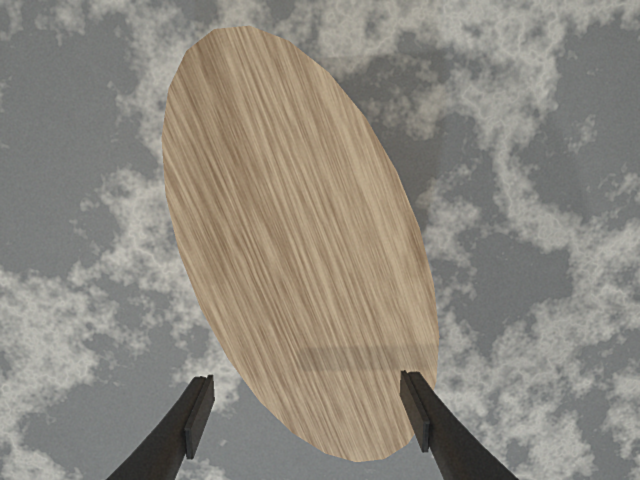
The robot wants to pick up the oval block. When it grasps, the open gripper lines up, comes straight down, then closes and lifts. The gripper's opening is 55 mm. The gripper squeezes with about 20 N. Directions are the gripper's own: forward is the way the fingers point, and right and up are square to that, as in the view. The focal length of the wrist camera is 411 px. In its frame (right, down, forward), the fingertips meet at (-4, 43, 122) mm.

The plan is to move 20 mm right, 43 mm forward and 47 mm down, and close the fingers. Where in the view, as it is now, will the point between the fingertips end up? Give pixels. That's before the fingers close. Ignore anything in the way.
(356, 428)

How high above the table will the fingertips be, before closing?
17 mm

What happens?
The fingers miss it, and close on air.
